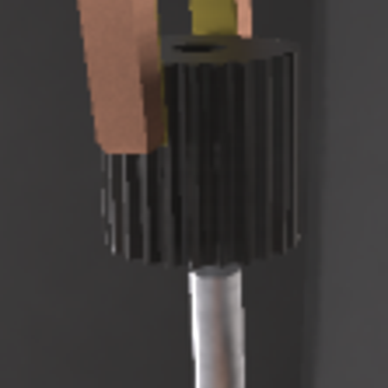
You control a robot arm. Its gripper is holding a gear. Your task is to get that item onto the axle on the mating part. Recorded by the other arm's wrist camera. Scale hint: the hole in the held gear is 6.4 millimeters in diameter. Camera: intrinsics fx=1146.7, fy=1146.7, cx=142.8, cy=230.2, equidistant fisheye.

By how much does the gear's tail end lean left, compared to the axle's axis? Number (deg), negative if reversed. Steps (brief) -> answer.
Leading end at [201, 236]
20 mm back along its center line: [199, 68]
If it were straight, that would be at [192, 69]
The difference has a component of 6.6 px right
At about 8.81 px/mm, that's 6.6 / 8.81 = 0.7 mm
Its tail end leans asin(0.7 / 20) = 2° that way, so its leading end points left
Final answer: -2
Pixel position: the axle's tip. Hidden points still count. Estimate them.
[215, 269]
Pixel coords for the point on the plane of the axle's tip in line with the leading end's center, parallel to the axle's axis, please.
[203, 268]
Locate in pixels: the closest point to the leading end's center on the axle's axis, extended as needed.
[213, 237]
